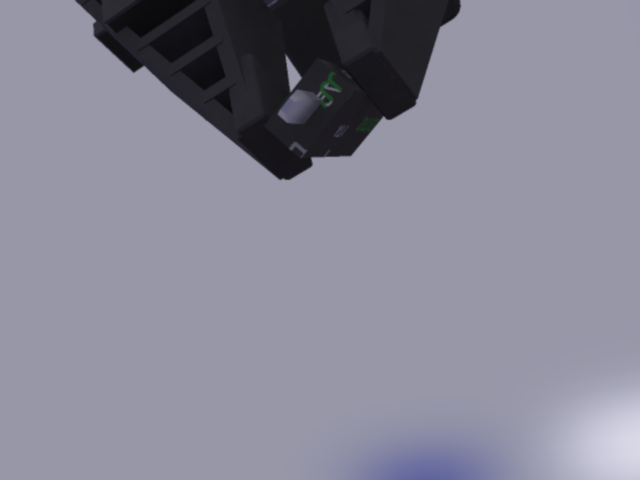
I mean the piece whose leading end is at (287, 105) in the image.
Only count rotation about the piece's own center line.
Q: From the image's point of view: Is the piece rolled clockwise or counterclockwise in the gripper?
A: Counterclockwise
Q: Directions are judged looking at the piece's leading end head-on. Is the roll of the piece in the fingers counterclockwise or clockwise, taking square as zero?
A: Counterclockwise
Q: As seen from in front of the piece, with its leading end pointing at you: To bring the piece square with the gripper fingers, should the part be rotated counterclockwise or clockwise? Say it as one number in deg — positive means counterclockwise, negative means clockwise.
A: -20
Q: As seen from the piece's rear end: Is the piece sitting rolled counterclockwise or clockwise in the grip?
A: Clockwise
